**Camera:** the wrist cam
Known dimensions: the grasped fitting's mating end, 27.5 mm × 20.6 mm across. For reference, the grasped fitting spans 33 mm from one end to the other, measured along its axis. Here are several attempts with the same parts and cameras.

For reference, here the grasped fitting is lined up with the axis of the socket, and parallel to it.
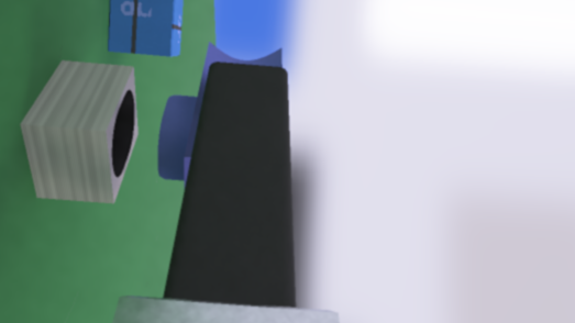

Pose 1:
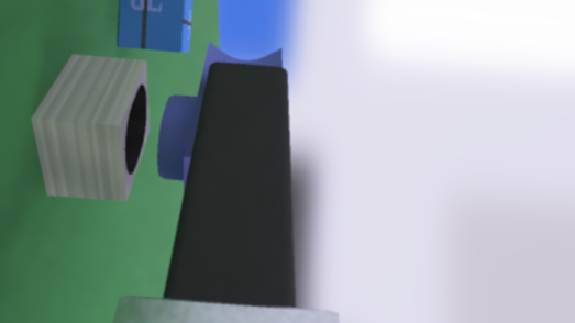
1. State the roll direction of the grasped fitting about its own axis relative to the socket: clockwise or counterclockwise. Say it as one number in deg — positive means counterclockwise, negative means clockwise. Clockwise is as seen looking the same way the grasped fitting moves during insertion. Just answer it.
0
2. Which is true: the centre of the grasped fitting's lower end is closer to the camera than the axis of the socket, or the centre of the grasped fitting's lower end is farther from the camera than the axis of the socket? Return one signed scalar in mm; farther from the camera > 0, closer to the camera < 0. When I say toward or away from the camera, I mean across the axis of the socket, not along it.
+5.0
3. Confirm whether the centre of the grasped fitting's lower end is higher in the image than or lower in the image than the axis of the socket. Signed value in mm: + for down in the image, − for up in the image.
+1.5
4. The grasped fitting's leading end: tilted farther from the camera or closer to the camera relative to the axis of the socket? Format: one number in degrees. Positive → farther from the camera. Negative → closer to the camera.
0
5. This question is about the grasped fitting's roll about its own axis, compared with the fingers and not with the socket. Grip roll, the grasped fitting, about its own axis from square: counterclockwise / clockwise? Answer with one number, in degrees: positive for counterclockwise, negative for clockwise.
0
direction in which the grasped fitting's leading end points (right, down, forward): [-1.00, -0.08, -0.02]

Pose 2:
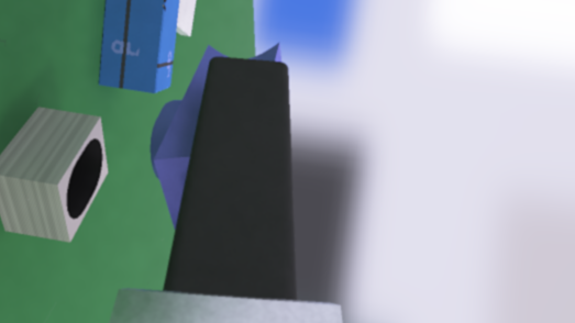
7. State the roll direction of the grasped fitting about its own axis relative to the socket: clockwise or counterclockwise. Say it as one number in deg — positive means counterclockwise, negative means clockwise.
-1
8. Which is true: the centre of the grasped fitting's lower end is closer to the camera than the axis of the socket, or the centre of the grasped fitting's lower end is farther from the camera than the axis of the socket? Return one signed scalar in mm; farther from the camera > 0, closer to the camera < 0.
-12.2
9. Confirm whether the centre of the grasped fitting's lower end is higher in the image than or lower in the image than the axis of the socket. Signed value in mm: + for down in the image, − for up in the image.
-15.5
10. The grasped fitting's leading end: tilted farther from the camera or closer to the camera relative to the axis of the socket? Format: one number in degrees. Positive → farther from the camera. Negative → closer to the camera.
+8
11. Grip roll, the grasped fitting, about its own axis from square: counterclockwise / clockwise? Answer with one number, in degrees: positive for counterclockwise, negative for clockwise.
+1
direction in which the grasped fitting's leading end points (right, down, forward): [-0.98, 0.00, 0.20]

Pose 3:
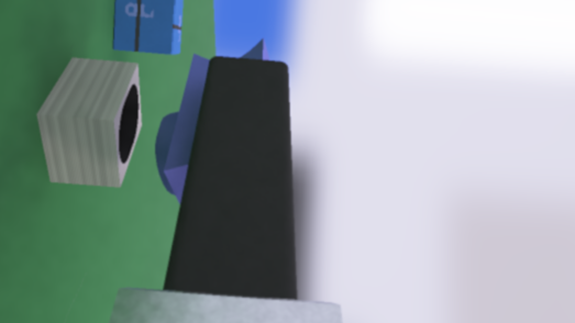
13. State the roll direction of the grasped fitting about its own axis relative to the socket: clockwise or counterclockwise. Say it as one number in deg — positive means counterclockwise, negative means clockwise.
0
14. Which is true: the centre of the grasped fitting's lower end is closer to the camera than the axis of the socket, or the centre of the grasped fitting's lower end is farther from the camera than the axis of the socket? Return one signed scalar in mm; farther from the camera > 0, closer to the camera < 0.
-10.8
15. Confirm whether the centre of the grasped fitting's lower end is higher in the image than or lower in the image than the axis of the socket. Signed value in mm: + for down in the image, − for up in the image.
+8.7
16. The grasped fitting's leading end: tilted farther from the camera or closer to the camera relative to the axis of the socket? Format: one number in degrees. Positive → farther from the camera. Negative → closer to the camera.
+12
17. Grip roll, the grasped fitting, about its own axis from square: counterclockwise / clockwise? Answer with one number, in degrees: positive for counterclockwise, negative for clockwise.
0
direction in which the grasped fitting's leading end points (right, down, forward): [-0.97, 0.19, 0.17]

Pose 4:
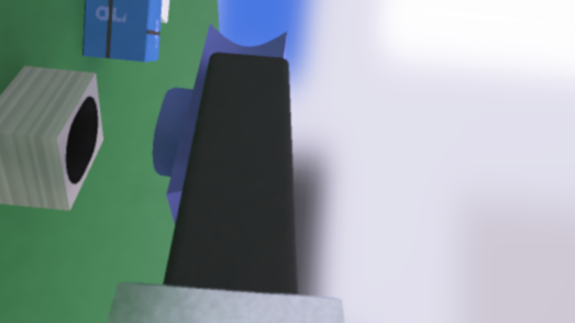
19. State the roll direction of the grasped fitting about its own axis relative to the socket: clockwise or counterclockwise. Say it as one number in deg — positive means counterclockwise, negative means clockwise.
+19
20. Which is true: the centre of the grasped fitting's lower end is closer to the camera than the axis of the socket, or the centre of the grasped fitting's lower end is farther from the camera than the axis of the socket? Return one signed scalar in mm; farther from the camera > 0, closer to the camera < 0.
+2.0
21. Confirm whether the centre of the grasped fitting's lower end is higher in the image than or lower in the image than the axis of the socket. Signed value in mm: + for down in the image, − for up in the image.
-4.9
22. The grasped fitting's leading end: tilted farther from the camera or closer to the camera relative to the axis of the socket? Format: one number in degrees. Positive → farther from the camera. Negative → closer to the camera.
+4
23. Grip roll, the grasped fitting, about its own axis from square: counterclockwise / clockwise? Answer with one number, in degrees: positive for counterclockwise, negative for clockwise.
+19
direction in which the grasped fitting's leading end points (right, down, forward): [-0.99, -0.11, 0.07]

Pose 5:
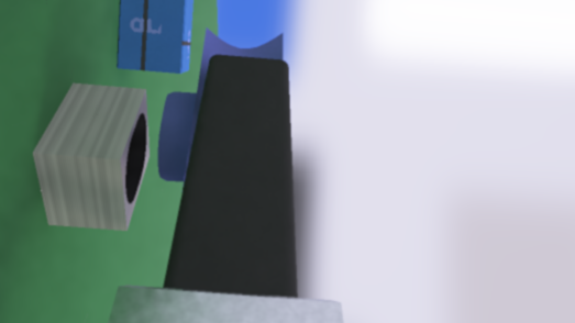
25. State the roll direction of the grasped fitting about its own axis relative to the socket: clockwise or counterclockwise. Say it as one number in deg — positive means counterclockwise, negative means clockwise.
+16
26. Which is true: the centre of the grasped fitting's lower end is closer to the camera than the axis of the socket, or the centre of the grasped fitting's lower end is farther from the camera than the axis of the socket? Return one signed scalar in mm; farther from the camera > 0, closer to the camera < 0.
+2.6
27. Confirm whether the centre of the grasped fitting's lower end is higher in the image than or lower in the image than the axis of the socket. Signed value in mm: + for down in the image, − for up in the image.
-7.1
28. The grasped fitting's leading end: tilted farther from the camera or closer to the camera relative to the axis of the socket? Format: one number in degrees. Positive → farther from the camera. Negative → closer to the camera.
+1
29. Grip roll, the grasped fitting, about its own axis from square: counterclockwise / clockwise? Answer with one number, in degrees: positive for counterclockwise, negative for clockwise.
+16
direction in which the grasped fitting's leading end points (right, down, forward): [-1.00, -0.06, -0.01]

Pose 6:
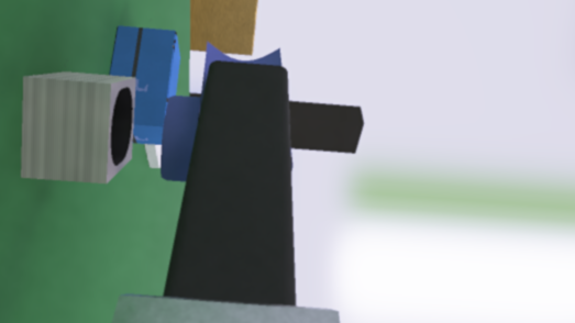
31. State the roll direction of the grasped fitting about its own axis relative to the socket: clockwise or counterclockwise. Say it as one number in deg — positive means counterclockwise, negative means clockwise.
+29
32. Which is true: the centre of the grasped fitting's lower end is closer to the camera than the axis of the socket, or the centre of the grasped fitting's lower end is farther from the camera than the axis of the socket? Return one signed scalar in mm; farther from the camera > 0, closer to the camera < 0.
+3.4
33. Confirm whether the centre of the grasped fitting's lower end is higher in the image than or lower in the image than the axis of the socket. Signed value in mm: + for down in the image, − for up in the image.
+2.3
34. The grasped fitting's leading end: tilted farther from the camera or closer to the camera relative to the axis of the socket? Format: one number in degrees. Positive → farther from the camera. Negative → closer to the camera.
-2
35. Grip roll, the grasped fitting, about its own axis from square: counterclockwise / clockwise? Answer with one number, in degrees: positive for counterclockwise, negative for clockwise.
0
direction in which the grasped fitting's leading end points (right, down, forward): [-0.99, -0.07, -0.08]

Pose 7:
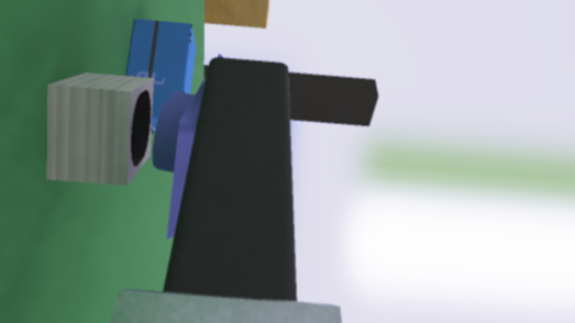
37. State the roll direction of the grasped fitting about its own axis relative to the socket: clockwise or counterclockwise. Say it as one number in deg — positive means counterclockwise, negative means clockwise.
+13
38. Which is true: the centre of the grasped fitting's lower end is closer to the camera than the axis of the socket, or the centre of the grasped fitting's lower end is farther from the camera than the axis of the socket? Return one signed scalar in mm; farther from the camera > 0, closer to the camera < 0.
0.0
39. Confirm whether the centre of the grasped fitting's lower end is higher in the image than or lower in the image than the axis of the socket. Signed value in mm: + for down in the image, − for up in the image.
-0.1
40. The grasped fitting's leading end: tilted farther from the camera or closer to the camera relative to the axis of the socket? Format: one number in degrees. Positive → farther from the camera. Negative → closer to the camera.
+3
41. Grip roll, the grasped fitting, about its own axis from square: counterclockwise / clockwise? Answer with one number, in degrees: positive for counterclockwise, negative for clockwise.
-12
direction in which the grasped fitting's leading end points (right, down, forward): [-0.98, -0.18, 0.02]
